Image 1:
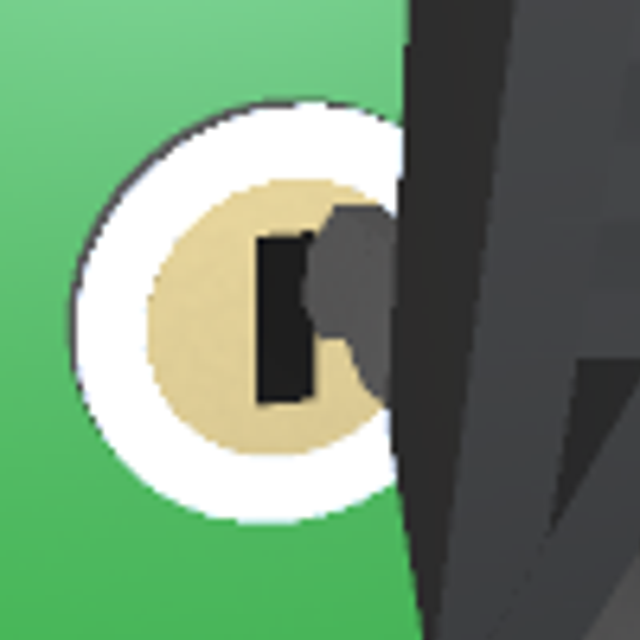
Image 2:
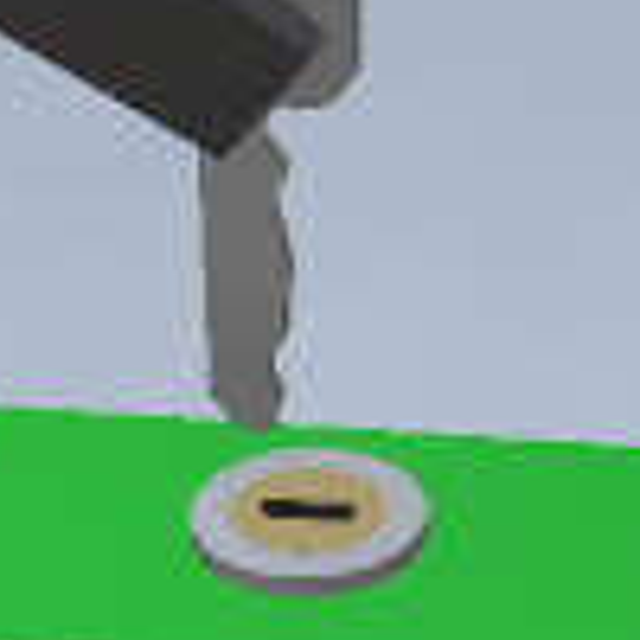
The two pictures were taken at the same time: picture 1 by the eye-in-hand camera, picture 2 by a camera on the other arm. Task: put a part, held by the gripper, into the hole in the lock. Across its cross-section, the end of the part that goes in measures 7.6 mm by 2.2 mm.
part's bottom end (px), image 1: [329, 275]
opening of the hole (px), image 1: [286, 318]
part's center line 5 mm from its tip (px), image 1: [363, 300]
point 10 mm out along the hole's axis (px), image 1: [339, 371]
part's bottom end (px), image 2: [258, 426]
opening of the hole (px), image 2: [307, 510]
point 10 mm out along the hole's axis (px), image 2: [303, 409]
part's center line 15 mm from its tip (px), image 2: [251, 265]
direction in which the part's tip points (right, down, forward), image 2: [0.03, 0.90, 0.43]
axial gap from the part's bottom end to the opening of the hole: 8 mm
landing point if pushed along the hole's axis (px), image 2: [262, 507]
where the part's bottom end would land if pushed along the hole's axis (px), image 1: [286, 237]
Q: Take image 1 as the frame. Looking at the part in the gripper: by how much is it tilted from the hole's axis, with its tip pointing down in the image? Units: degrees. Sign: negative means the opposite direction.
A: 0
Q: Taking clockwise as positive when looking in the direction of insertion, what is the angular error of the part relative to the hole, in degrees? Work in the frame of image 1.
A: 6°
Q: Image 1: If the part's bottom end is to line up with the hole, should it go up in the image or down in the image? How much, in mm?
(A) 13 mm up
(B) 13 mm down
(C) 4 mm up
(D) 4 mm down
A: D
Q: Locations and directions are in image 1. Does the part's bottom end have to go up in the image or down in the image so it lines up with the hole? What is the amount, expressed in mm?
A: 4 mm down
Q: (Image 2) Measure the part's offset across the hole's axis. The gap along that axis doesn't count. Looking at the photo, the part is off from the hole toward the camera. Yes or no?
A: No
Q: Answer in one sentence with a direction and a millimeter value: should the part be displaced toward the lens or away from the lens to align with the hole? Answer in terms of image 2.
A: It should be displaced 1 mm toward the lens.
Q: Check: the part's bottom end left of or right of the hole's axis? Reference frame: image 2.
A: left
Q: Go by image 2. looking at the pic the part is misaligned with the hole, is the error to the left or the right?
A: to the left
